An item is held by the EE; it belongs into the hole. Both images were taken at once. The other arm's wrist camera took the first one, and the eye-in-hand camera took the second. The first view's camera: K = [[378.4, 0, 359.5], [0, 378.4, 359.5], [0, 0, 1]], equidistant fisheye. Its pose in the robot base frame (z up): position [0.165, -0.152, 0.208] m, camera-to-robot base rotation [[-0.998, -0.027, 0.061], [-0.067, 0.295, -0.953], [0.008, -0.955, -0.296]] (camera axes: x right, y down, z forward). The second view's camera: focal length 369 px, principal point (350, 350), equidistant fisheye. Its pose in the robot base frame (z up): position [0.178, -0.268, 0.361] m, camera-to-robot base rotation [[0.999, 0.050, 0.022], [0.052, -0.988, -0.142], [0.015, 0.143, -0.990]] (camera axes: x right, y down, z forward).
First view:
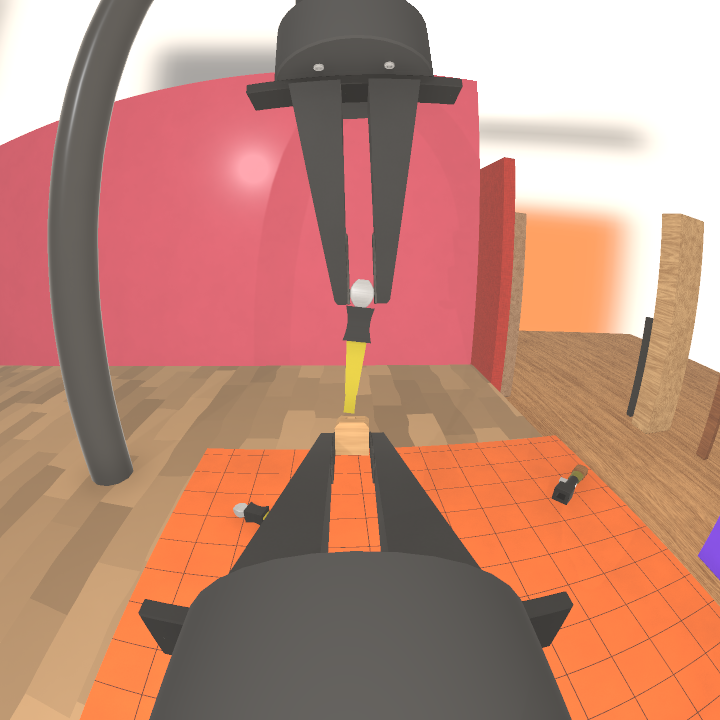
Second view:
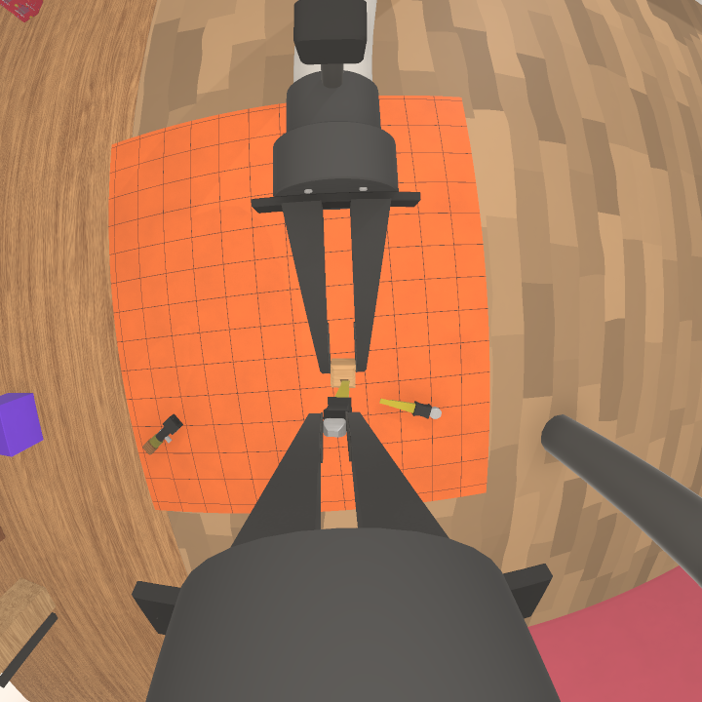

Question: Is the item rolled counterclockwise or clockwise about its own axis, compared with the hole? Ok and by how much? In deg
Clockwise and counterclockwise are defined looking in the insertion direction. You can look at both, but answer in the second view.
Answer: Unclear from this view: probably between 25° clockwise and 6° counterclockwise. I'd look again from closer, or from another side.

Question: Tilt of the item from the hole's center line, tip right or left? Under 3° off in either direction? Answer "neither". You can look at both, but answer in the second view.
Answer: Right
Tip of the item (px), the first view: (348, 412)
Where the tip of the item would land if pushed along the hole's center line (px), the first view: (349, 417)
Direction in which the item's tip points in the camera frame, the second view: [0.08, -0.31, 0.95]
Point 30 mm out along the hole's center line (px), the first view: (350, 358)

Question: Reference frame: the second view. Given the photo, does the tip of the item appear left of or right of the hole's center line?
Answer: Right

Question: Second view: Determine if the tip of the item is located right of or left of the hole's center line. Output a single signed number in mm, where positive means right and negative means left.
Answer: 1.1
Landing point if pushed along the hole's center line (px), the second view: (345, 380)
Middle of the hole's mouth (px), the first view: (351, 417)
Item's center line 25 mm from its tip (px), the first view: (354, 362)
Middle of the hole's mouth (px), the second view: (344, 381)
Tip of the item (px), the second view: (346, 382)
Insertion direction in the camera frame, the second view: [-0.03, -0.30, 0.95]
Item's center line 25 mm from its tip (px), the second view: (341, 399)
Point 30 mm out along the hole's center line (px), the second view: (344, 401)
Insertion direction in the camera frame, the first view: [0.00, 0.99, 0.13]
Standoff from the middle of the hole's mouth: 2.9 mm

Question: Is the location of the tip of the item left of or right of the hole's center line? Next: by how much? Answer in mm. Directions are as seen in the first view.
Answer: 1.1 mm left

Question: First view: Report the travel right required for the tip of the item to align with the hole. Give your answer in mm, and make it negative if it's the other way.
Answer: 1.1
